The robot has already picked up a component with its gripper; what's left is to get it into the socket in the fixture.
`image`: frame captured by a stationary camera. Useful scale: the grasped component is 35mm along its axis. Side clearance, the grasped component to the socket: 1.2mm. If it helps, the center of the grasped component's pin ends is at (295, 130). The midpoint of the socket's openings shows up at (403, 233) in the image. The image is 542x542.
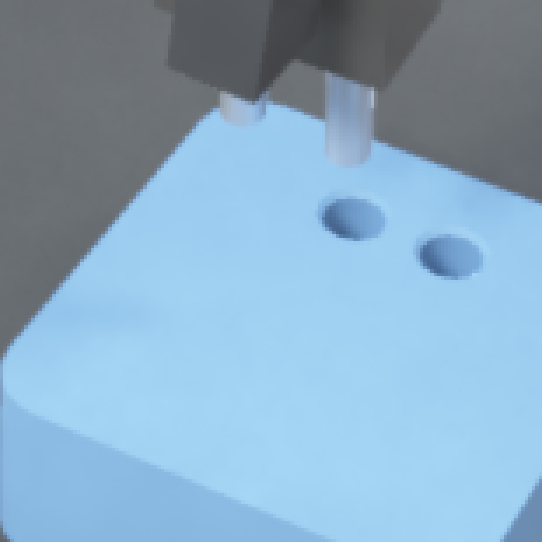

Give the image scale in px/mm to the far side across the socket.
6.1

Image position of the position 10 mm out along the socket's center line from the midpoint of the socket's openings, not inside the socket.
(410, 165)

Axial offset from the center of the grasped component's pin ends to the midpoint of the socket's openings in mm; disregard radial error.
27.1 mm

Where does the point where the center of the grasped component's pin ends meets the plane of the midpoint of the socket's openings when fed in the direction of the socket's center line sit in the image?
(278, 320)

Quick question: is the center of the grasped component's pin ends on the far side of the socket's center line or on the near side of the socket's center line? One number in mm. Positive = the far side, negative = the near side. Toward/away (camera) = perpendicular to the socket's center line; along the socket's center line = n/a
-15.8

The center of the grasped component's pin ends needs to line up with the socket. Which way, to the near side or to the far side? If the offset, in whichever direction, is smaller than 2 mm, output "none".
far side

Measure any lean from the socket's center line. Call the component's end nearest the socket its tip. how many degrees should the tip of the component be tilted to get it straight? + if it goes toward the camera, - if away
+6°

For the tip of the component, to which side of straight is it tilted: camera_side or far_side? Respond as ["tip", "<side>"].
["tip", "far_side"]

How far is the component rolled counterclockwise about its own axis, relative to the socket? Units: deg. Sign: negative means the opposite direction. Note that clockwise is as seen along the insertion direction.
0

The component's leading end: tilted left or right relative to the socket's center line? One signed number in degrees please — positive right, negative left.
+2

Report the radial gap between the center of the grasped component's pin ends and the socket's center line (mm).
20.2
